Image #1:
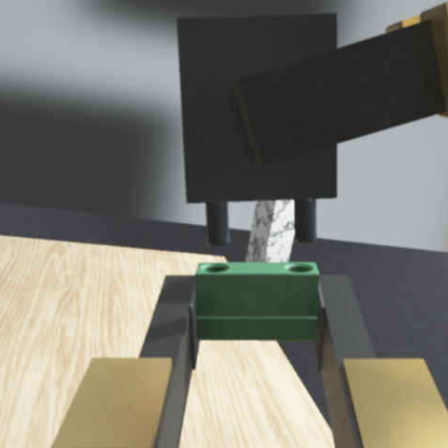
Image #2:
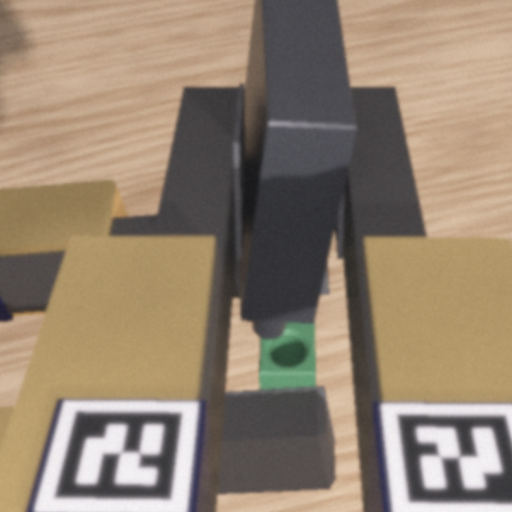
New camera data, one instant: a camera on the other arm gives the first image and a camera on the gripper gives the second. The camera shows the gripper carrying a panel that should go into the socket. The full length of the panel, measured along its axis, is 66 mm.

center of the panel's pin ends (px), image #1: (262, 242)
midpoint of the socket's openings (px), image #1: (256, 267)
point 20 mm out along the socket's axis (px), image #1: (256, 208)
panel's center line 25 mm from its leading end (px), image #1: (259, 162)
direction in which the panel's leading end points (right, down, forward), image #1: [0.03, 0.98, 0.18]
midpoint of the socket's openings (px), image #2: (287, 294)
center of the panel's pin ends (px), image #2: (265, 273)
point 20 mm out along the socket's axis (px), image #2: (287, 238)
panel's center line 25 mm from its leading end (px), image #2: (278, 195)
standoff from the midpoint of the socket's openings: 10.0 mm
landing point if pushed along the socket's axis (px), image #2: (266, 300)
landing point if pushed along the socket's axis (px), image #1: (261, 272)

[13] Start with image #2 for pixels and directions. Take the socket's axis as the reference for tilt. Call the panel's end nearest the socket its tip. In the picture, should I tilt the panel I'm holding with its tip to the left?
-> No

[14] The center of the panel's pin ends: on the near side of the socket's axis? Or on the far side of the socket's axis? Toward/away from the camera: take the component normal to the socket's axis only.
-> near side

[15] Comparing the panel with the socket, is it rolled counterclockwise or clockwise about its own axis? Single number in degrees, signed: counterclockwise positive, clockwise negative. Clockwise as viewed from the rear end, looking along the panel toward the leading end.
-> 3

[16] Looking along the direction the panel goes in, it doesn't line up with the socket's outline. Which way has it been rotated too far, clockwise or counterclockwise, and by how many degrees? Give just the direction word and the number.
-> counterclockwise 3

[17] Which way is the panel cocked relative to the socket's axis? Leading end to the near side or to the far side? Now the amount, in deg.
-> 2° to the near side

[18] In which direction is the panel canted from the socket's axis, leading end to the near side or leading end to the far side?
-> near side

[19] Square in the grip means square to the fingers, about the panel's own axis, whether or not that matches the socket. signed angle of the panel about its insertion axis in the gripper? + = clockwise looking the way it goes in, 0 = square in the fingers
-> -3°

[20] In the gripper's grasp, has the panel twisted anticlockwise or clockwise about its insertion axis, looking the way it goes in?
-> Anticlockwise

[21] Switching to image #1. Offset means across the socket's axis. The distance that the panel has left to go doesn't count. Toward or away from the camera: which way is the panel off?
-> Toward the camera

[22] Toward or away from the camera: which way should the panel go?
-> Away from the camera
